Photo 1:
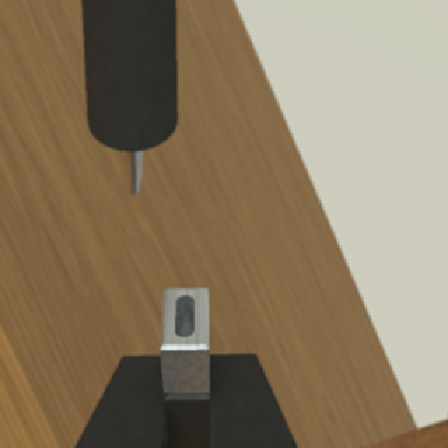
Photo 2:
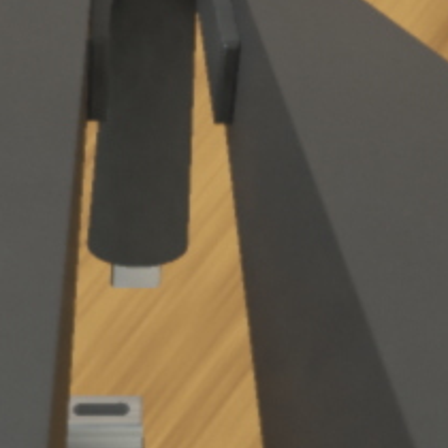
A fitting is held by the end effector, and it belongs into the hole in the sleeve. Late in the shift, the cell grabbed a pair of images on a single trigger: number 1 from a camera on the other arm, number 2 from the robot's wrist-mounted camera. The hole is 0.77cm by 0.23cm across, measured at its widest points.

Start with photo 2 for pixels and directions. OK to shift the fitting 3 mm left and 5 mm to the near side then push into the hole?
No. Swing the fitting's back end 4° to the far side, pivoting on its tip. Then make that move, and slide it straight in.
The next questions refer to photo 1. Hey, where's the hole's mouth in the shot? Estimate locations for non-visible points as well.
(184, 315)
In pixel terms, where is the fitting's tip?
(135, 177)
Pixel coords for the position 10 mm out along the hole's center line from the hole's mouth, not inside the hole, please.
(181, 247)
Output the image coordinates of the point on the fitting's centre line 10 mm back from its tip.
(132, 86)
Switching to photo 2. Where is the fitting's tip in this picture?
(135, 284)
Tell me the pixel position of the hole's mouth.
(101, 409)
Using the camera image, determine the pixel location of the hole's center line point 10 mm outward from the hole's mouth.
(104, 349)
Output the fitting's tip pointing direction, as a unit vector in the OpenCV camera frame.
[-0.10, 0.91, 0.41]
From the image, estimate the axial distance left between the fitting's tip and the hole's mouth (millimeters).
17
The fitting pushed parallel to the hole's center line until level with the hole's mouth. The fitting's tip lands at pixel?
(128, 383)
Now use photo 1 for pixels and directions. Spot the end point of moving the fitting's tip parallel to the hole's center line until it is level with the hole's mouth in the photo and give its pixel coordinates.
(147, 297)
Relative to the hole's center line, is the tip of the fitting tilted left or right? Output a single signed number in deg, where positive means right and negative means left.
-4
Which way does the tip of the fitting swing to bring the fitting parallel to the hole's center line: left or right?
Right
